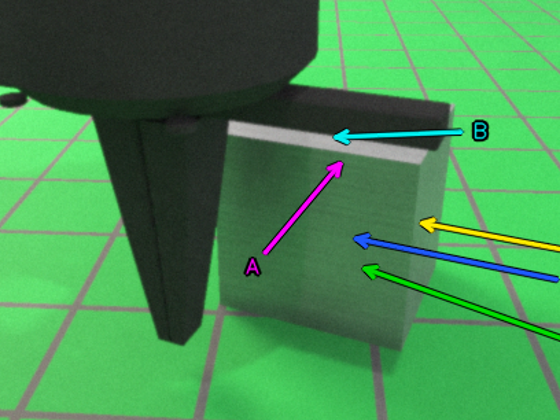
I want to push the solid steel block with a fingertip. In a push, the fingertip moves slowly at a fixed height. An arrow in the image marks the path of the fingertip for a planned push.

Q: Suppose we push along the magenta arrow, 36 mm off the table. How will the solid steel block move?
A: It slides along with almost no turn.
